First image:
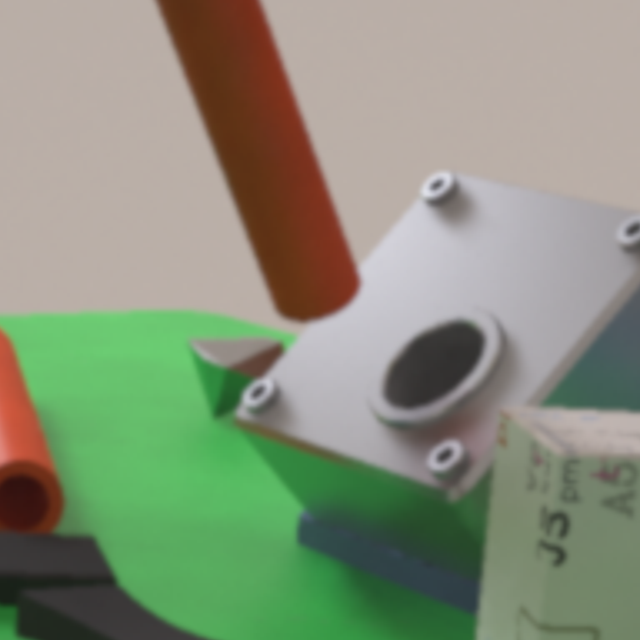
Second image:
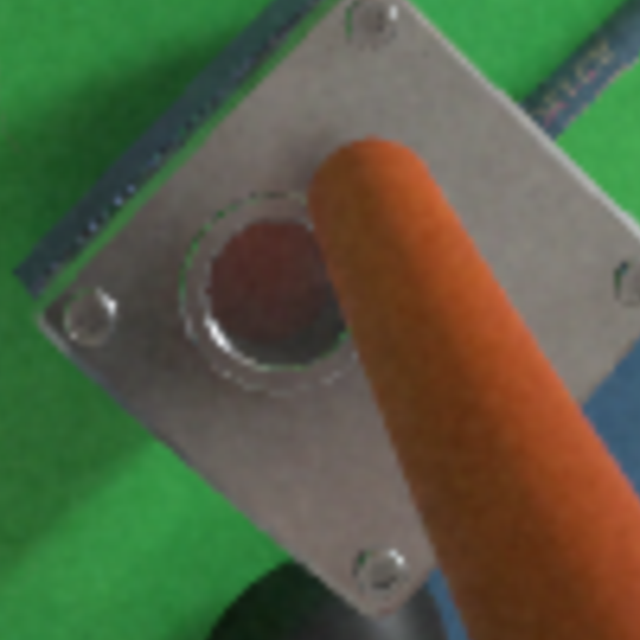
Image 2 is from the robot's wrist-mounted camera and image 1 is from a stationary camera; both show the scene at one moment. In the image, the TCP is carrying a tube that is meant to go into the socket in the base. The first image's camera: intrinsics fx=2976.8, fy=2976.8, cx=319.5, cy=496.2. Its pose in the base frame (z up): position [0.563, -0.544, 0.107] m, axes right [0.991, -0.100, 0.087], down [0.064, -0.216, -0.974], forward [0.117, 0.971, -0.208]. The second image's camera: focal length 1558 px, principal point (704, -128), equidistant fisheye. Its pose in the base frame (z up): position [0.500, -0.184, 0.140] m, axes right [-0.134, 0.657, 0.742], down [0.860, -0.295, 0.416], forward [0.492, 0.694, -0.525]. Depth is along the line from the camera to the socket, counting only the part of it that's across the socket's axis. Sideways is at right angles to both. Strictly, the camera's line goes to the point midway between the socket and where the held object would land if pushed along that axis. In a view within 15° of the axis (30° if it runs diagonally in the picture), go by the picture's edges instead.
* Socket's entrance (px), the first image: (433, 364)
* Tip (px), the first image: (317, 292)
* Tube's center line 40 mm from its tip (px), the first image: (237, 78)
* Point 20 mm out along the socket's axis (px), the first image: (363, 272)
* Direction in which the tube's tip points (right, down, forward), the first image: [0.28, 0.71, 0.65]
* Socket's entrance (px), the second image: (281, 294)
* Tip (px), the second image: (371, 200)
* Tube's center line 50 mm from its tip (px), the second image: (472, 407)
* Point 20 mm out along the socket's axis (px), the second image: (301, 317)
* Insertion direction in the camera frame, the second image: [-0.36, 0.14, 0.92]
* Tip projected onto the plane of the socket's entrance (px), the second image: (351, 192)
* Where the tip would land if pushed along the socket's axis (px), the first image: (367, 357)
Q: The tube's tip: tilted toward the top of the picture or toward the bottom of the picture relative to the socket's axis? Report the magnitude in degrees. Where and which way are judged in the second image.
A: Up, 15.4°
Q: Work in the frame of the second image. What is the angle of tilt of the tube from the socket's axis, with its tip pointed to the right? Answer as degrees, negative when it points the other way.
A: 0.0
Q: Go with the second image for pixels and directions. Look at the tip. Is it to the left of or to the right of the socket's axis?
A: Right
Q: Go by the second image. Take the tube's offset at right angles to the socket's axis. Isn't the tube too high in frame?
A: Yes
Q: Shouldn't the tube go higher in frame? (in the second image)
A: No
